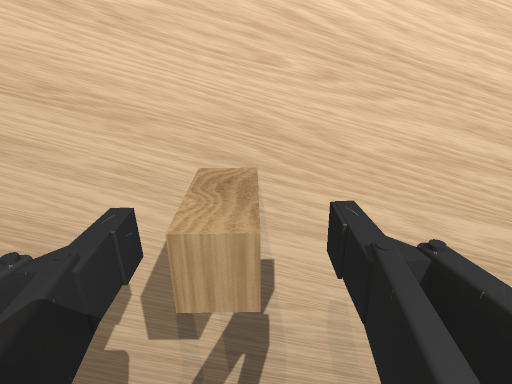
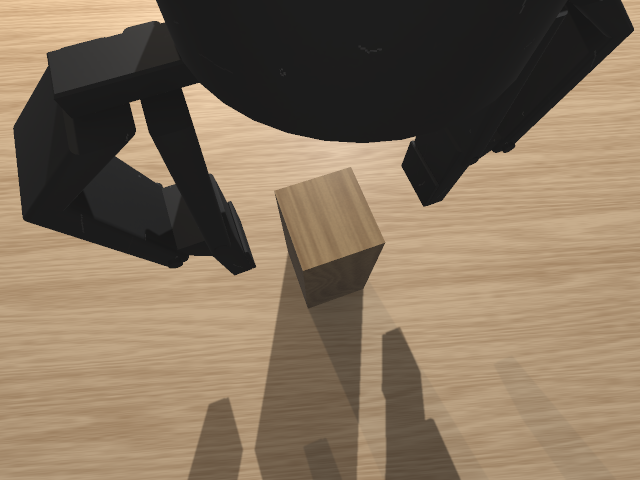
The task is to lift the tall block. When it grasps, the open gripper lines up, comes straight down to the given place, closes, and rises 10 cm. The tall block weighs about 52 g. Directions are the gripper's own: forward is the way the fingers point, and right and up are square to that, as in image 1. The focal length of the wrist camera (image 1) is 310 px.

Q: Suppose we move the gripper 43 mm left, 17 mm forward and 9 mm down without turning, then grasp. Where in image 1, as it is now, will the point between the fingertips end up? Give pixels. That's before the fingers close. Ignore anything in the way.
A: (146, 232)

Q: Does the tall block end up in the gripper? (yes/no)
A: no

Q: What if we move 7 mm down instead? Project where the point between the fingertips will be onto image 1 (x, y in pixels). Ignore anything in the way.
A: (234, 243)

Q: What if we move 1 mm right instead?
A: (235, 229)
